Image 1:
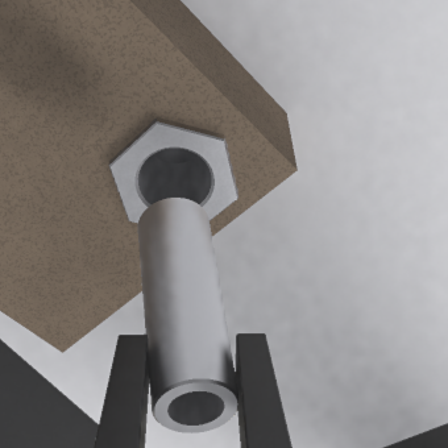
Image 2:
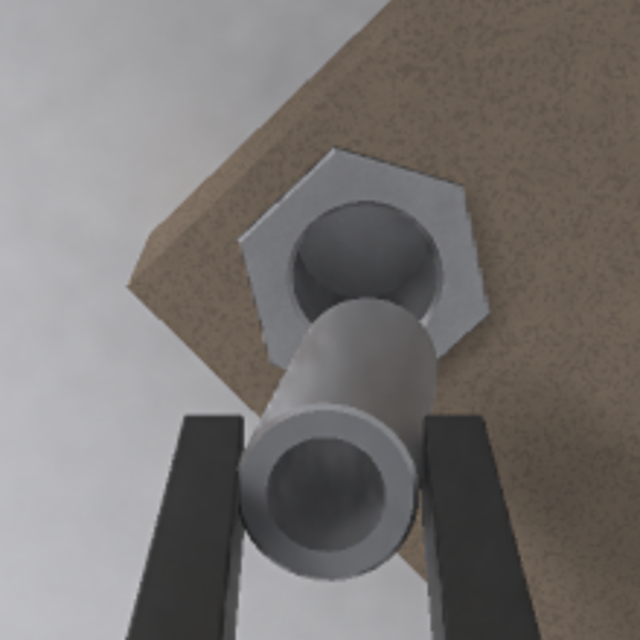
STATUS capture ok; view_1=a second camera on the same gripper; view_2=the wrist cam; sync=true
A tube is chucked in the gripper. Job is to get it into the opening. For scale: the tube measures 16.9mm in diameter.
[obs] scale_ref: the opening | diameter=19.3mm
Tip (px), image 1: [173, 226]
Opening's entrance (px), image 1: [174, 182]
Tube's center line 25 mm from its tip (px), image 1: [183, 302]
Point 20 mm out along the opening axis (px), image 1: [173, 227]
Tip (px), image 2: [367, 367]
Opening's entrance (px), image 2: [365, 278]
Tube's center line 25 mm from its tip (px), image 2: [350, 418]
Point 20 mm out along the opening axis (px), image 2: [367, 320]
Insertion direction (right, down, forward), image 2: [0.00, -0.38, 0.93]
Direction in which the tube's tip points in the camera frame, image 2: [0.09, -0.30, 0.95]
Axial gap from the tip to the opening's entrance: 2.6 cm
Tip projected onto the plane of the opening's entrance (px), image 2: [364, 310]
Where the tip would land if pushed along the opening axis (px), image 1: [174, 168]
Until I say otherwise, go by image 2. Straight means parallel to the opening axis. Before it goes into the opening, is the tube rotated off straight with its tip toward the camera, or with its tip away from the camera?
It's rotated with its tip away from the camera.
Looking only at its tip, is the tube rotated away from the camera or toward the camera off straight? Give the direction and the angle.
Away from the camera, 5.2°
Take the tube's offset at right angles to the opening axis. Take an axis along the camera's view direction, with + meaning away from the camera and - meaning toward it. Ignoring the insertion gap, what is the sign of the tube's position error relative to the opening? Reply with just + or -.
+
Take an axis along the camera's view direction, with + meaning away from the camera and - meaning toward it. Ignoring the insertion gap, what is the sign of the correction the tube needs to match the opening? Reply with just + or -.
-
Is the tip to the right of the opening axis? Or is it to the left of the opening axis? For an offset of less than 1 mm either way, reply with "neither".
neither
